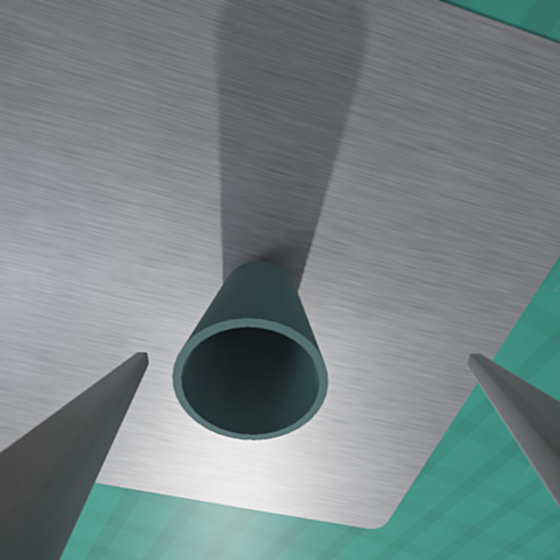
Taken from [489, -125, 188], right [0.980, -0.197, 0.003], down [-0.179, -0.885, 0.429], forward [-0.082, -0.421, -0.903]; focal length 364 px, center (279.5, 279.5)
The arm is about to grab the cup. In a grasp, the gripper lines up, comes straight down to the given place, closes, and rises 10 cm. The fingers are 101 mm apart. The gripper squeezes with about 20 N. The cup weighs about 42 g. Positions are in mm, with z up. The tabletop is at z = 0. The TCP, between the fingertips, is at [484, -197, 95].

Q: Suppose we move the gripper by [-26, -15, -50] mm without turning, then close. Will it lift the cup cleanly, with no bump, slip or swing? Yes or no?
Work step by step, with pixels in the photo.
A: Open fingertips: [141, 326] and [359, 327]
Their height above the table: 45 mm
Way in: clear.
The fingers overlap it by 31 mm from their tips.
Width at the pads: 59 mm
Once gripped, the pads press on it about 10° from head-on.
Weight: about 42 g
Center of mass: [256, 329], 8 mm horizontally from the middle of where it's gripped
The pads can hold that.
Answer: Yes

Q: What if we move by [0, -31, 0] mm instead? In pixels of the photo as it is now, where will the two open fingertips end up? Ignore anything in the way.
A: [179, 428] and [466, 428]

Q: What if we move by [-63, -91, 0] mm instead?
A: [83, 547] and [315, 548]
